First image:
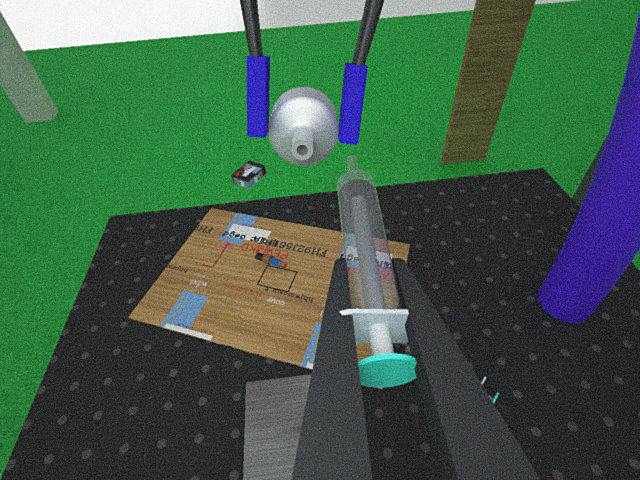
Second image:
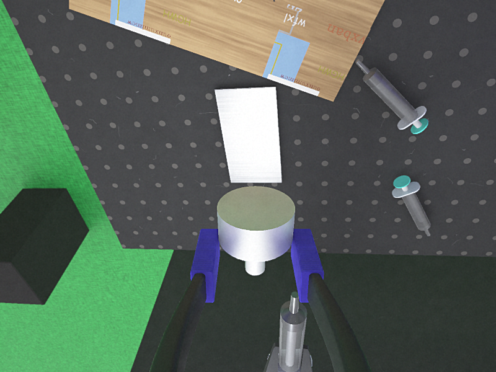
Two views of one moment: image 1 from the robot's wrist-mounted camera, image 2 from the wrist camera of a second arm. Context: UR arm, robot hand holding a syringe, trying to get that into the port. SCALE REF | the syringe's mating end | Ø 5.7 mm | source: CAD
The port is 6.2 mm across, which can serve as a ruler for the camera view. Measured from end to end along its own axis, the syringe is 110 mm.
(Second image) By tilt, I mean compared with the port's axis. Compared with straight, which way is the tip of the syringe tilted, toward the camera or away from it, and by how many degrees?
Toward the camera, 10°
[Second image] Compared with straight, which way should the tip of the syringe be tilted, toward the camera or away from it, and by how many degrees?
Away from the camera, 10°
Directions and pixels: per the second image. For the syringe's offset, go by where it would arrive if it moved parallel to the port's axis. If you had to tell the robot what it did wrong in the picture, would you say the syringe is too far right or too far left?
I'd say it's too far right.
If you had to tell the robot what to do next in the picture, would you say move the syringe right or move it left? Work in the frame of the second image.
I'd say move it left.
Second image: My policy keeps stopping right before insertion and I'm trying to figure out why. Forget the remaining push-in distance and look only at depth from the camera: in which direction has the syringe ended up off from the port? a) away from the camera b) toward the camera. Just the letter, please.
b
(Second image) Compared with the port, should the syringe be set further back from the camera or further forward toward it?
Further back
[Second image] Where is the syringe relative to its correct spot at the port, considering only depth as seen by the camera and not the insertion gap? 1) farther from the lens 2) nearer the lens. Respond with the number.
2
